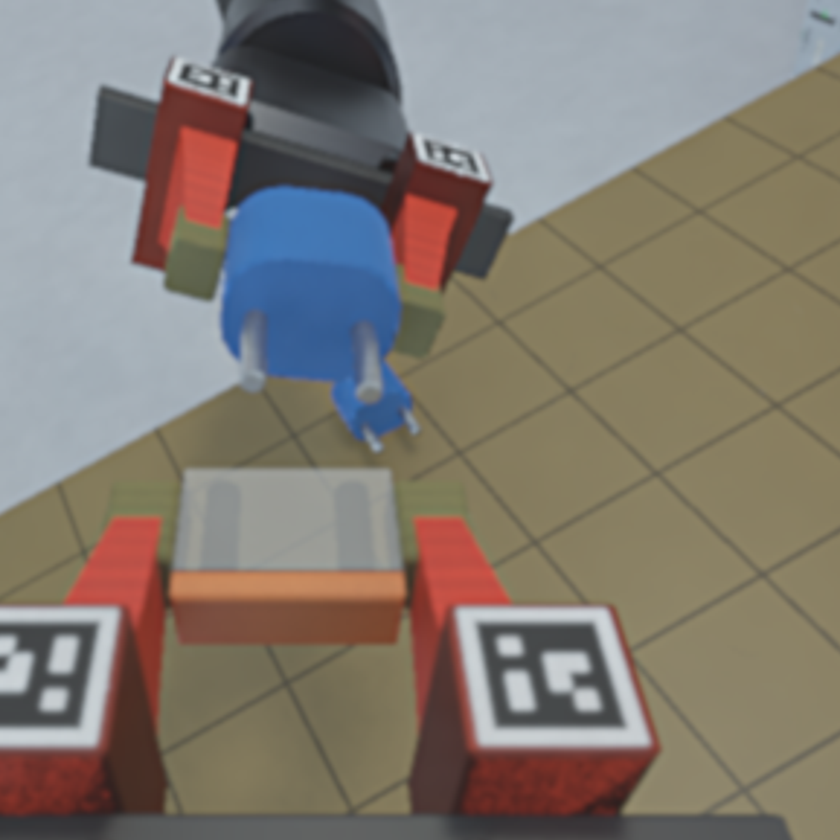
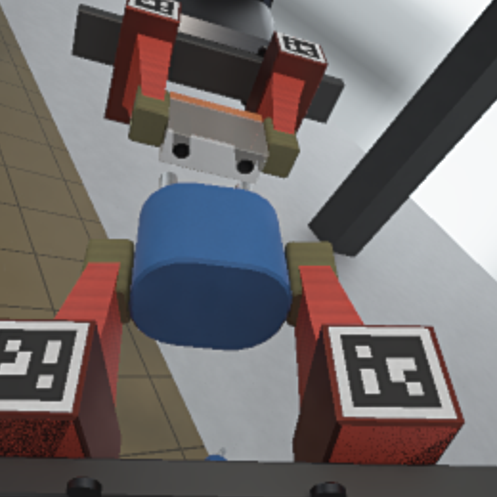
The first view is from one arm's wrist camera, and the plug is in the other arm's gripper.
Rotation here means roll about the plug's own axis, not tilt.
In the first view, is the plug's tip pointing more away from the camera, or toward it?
Toward

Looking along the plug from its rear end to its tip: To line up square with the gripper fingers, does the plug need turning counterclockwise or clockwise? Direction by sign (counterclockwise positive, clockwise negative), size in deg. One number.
9

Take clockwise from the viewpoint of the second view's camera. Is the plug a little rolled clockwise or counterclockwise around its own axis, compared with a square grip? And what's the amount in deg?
Clockwise, 9°

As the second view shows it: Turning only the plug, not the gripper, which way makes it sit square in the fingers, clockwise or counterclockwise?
Counterclockwise
